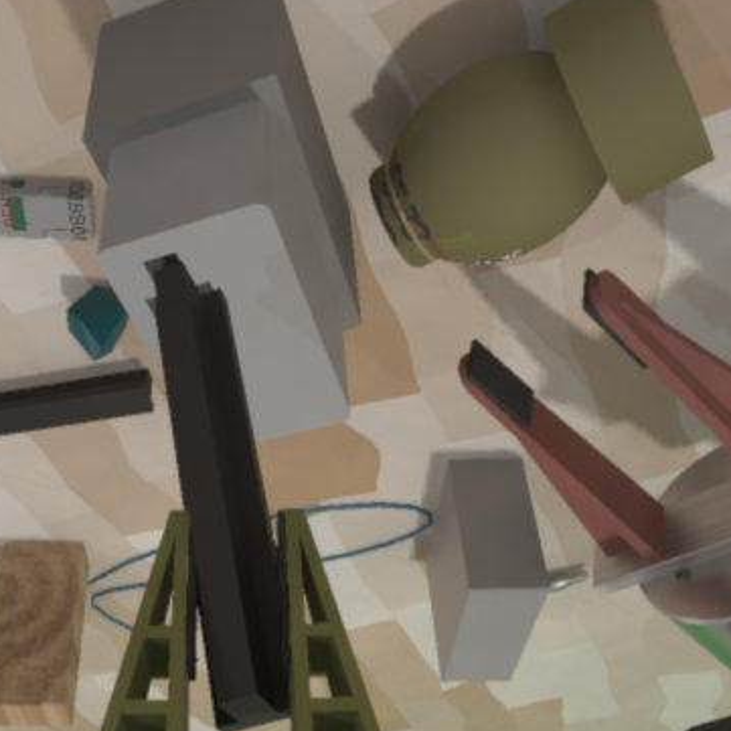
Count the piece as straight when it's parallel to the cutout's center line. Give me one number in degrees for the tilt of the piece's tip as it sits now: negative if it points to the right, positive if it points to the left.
+9°

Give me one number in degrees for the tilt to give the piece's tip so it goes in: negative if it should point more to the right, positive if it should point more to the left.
-9°

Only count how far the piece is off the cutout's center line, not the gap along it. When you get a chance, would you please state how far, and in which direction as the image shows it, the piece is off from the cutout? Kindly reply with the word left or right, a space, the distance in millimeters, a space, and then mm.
right 2 mm

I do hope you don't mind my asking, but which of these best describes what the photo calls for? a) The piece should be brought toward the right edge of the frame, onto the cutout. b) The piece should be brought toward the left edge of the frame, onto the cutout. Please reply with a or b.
b

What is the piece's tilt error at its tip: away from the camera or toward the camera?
The tip is off by 4° toward the camera.

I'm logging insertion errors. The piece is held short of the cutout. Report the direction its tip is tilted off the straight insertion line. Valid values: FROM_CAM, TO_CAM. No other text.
TO_CAM

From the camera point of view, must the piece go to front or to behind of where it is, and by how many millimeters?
To behind, 19 mm

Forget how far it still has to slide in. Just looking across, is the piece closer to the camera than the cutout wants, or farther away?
closer

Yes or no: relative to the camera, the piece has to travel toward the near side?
No
